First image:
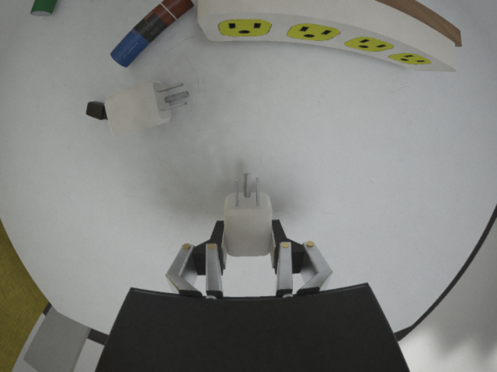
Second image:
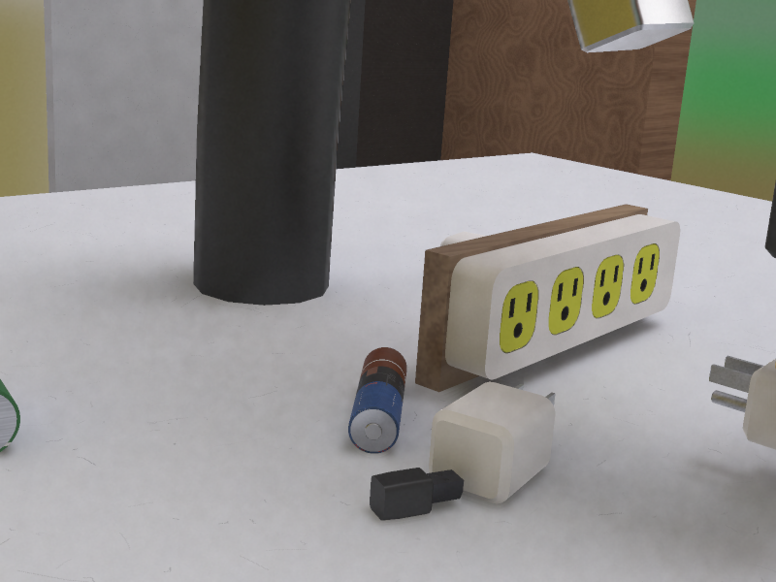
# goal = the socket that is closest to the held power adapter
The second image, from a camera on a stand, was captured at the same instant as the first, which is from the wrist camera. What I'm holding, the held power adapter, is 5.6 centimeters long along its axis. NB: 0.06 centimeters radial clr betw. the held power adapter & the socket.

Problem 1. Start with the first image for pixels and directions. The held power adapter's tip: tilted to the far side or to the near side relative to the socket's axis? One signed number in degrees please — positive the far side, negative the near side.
0
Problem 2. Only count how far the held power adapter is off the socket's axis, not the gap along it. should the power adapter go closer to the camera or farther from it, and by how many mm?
closer to the camera, 2.5 mm
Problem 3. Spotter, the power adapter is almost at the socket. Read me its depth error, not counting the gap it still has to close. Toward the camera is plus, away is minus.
-2.5 mm
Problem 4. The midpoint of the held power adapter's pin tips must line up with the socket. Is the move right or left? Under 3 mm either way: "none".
none
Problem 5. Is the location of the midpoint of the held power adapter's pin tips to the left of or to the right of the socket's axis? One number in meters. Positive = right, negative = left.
0.0000
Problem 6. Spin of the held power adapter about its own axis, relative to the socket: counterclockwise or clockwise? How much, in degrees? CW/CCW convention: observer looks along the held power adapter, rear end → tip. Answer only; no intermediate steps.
1° counterclockwise
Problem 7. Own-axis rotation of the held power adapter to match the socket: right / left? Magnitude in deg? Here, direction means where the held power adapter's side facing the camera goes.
1° right
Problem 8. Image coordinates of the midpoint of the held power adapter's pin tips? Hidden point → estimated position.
(247, 176)
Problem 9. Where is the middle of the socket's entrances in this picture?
(244, 28)
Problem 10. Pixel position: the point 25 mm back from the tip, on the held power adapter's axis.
(247, 211)
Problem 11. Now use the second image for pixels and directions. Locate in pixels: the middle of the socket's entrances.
(519, 316)
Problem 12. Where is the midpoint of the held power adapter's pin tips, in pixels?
(715, 381)
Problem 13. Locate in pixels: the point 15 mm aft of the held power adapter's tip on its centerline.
(755, 393)
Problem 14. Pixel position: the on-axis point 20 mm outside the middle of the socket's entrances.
(560, 329)
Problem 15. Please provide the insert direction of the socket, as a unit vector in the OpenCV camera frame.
[-0.76, -0.23, 0.61]
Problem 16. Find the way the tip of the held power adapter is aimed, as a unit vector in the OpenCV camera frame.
[-0.76, -0.23, 0.61]
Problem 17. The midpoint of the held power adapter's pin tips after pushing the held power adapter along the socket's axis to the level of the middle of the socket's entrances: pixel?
(518, 322)
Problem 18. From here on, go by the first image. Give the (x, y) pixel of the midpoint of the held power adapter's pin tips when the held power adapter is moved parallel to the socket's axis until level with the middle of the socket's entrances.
(244, 30)
